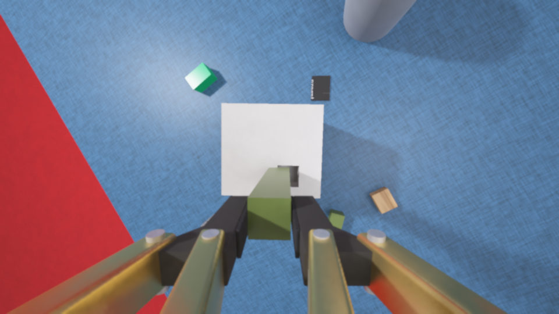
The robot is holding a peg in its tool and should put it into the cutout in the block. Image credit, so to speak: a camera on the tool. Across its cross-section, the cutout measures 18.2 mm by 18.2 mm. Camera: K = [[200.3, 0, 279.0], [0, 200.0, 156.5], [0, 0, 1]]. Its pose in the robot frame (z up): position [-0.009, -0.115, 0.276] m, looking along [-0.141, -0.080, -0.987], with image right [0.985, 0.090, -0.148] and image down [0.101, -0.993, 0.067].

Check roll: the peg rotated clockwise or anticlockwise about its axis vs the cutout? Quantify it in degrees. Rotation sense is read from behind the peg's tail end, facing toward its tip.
Anticlockwise, 1°
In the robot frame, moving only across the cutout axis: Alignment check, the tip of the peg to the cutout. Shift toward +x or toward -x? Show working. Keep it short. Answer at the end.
Move to the right ≈ 7.4 mm, along [0.99, 0.09, -0.11]
Move toward the bottom of the picture ≈ -0.9 mm, along [0.09, -1.00, 0.00]
x: 7.4 × 0.99 + -0.9 × 0.09 = 7.2 mm
So: +x
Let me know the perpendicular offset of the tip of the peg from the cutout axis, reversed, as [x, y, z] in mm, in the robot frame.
[7.3, 1.6, -0.8]
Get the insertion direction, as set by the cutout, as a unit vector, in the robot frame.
[-0.11, -0.01, -0.99]
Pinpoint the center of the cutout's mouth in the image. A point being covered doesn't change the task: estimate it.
[287, 176]
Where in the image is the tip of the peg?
[279, 177]
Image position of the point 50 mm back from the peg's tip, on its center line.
[275, 193]
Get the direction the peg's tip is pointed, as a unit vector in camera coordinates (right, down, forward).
[0.04, -0.08, 1.00]
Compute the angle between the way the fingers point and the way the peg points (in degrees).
5°
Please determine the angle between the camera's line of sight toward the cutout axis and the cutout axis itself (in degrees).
9°
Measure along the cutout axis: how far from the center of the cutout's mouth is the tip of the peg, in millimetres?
Can't tell exactly when looking along the axis: roughly 0 to 9 mm. A look from the side would settle it.
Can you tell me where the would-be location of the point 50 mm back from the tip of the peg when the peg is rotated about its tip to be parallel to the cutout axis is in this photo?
[275, 192]
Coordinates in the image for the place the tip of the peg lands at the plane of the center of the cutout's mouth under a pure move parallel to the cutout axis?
[279, 177]
